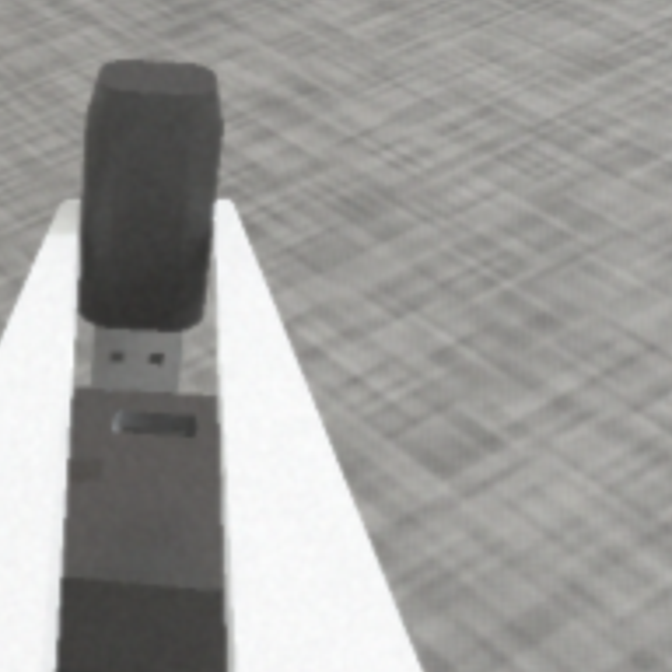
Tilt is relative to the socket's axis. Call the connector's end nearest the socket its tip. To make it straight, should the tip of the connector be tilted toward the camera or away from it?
The tip should be tilted 2.3° away from the camera.
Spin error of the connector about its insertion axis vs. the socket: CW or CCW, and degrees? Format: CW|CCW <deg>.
CCW 9.2
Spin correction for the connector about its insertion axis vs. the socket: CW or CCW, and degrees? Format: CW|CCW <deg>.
CW 9.2
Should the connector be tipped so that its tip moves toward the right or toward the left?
Its tip should move toward the right.
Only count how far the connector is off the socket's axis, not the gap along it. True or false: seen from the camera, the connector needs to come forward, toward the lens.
False
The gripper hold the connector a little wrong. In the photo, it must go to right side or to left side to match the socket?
Right side
